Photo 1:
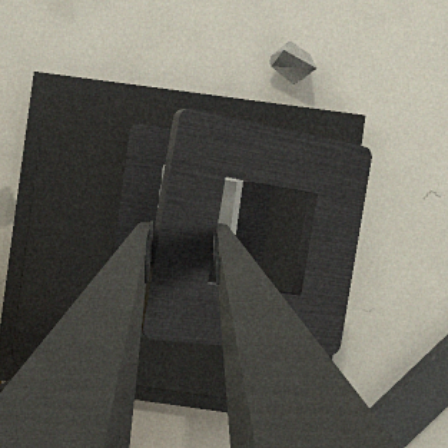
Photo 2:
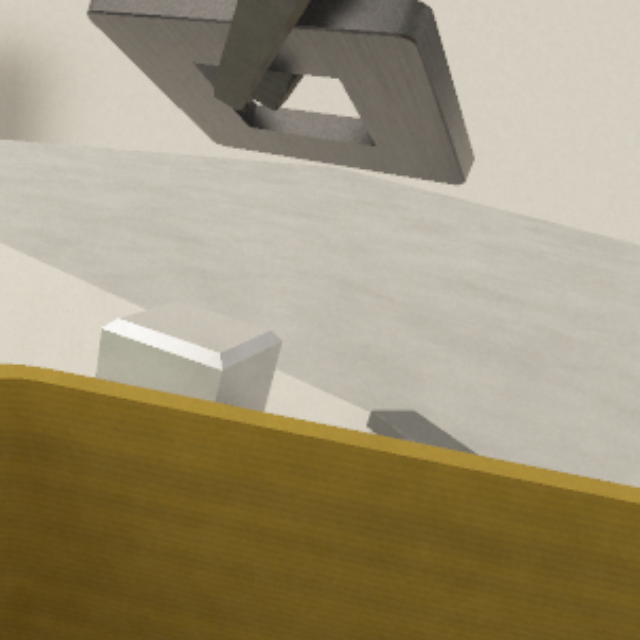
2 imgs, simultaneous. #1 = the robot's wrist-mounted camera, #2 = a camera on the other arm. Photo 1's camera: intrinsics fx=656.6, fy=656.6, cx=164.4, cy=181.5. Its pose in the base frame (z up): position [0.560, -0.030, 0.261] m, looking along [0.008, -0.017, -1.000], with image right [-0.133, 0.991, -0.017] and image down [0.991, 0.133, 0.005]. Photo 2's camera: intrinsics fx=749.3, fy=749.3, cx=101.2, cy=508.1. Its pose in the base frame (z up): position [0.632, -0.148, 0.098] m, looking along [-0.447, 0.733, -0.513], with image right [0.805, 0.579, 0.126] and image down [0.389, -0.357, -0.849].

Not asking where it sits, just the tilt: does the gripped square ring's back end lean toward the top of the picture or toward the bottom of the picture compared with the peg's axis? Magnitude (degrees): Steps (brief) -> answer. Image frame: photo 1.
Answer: Leading end at (256, 235)
10 mm back along its center line: (275, 240)
If it were straight, that would be at (261, 239)
The difference has a component of 1.6 px toward the bottom of the picture
At about 4.21 px/mm, that's 1.6 / 4.21 = 0.4 mm
Its back end leans asin(0.4 / 10) = 2° that way, so its leading end points toward the top of the picture
=> Down, 2 deg
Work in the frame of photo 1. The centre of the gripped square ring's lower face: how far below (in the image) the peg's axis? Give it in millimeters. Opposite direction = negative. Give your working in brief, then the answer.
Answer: Leading end at (256, 235), peg at (198, 211)
Gap along the axis ≈ 37.2 mm
Pushed straight on, it lands at (241, 225)
Its miss has a component of 13.9 px toward the bottom of the picture
Scale that way ≈ 3.23 px/mm
Offset = 13.9 / 3.23 = 4.3 mm
=> 4.3
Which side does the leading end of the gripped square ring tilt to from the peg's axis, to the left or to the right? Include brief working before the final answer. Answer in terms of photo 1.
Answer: Leading end at (256, 235)
10 mm back along its center line: (275, 240)
If it were straight, that would be at (261, 239)
The difference has a component of 14.9 px to the right
At about 4.22 px/mm, that's 14.9 / 4.22 = 3.5 mm
Its back end leans asin(3.5 / 10) = 20° that way, so its leading end points to the left
=> Left
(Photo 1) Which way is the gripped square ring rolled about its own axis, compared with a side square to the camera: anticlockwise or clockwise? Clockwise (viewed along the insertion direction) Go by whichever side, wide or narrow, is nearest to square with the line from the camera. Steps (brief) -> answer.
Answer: Across its leading end, its midline runs from (238, 342) to (274, 128)
Square to the camera, that would run from (229, 341) to (281, 131)
So it's rolled about 5° anticlockwise
=> Anticlockwise
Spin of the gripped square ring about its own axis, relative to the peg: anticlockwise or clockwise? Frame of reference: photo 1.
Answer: Clockwise
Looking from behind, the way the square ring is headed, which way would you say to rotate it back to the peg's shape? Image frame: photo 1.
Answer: Counterclockwise.
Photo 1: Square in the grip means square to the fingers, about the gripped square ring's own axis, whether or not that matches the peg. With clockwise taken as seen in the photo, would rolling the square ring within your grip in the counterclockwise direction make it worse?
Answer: No
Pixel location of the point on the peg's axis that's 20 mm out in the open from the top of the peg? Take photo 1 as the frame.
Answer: (200, 214)
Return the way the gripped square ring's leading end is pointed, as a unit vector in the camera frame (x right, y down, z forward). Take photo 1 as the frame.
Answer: [-0.34, -0.04, 0.94]
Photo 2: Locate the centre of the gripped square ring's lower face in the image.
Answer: (287, 106)
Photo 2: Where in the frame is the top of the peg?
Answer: (196, 324)
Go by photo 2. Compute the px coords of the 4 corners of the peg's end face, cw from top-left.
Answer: (118, 318), (176, 300), (271, 330), (219, 353)
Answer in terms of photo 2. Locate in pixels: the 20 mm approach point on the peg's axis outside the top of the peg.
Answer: (218, 212)
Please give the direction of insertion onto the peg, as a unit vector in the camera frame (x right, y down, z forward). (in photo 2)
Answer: [-0.13, 0.85, 0.51]
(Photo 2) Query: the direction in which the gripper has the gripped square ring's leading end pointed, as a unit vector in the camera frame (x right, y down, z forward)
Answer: [-0.31, 0.92, 0.21]
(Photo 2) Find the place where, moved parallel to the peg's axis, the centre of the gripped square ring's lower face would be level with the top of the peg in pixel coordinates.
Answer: (240, 315)
